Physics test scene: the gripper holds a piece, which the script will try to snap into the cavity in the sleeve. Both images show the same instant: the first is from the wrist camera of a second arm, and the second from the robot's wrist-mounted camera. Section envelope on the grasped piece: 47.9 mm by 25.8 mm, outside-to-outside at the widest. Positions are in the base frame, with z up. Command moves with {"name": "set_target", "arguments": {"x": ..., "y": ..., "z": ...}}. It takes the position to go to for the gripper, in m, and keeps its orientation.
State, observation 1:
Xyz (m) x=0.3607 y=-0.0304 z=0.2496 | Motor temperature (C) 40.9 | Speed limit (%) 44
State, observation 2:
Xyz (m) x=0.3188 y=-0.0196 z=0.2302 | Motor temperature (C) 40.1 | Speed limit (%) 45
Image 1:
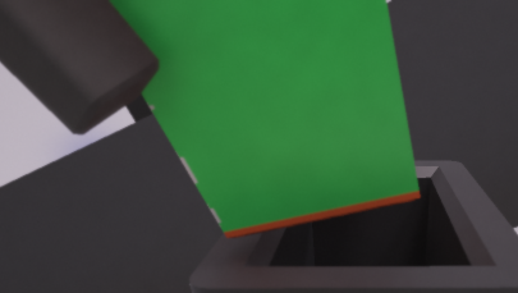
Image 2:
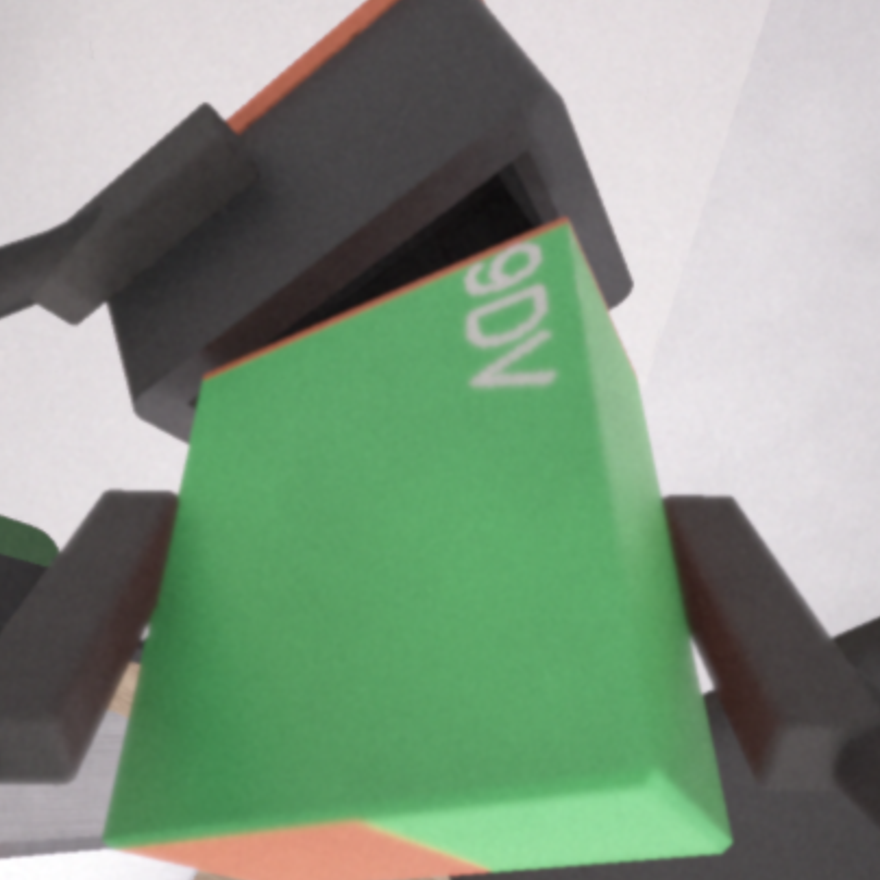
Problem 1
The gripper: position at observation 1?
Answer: x=0.3607 y=-0.0304 z=0.2496
